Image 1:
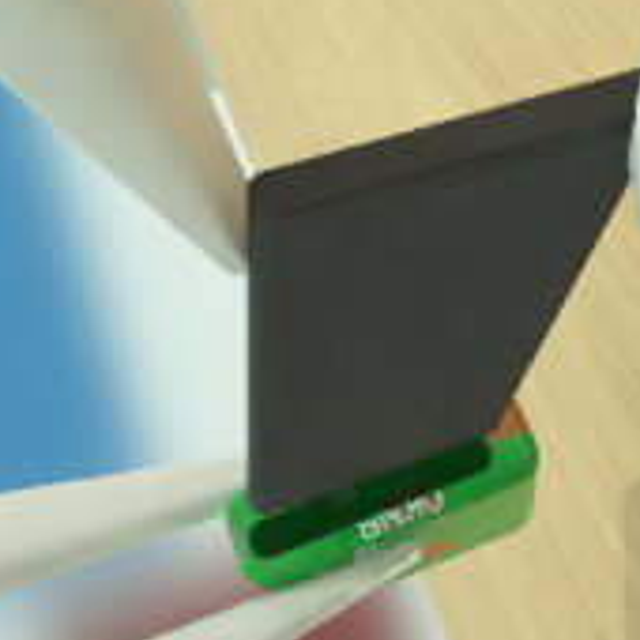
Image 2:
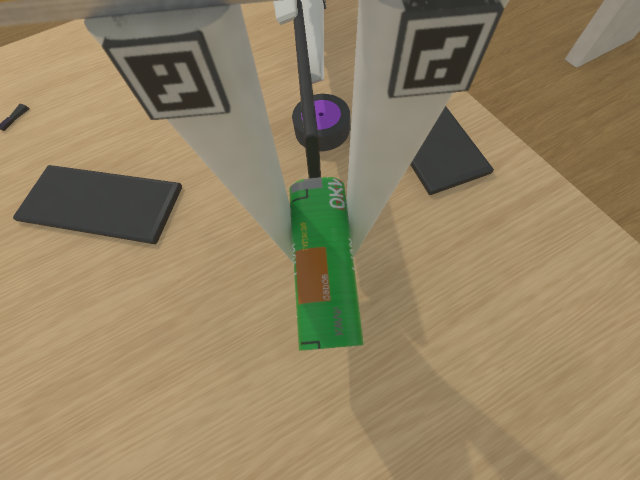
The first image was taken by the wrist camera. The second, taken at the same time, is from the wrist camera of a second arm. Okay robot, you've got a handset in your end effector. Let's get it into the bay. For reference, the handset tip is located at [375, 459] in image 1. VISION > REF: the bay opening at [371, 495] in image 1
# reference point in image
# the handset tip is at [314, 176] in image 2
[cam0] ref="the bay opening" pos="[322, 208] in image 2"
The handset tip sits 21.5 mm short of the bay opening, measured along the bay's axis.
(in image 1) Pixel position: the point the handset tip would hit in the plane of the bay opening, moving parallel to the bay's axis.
[384, 479]
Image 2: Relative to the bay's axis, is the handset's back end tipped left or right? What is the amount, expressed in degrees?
1° left
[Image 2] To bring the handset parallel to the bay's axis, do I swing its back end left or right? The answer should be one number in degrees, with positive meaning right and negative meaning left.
1
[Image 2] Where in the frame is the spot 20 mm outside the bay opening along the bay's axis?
[319, 174]
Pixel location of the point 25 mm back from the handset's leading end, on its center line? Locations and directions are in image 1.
[387, 422]
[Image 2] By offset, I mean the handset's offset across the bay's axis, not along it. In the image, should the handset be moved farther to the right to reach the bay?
Yes
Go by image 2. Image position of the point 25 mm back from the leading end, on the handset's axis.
[311, 144]
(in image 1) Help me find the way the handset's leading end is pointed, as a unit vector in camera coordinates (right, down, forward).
[-0.12, 0.50, 0.86]
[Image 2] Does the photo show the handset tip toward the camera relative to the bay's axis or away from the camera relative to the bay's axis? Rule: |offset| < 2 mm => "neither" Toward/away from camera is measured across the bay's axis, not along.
away
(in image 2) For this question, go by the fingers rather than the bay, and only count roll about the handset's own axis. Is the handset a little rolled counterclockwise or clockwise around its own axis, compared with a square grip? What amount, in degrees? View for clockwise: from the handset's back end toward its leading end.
17° counterclockwise
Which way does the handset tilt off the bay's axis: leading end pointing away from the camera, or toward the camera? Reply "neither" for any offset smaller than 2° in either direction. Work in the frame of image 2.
toward
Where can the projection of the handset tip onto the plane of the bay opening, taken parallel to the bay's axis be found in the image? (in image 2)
[318, 212]
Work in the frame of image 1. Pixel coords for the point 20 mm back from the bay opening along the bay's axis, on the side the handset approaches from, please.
[362, 478]
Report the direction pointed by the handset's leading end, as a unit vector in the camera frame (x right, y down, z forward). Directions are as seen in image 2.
[0.09, 0.86, -0.50]
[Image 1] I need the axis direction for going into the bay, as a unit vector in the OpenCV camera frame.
[0.07, 0.43, 0.90]
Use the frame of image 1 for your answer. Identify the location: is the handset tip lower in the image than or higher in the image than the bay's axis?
higher
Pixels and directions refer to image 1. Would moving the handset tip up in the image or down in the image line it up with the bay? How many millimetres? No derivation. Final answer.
3.8 mm down
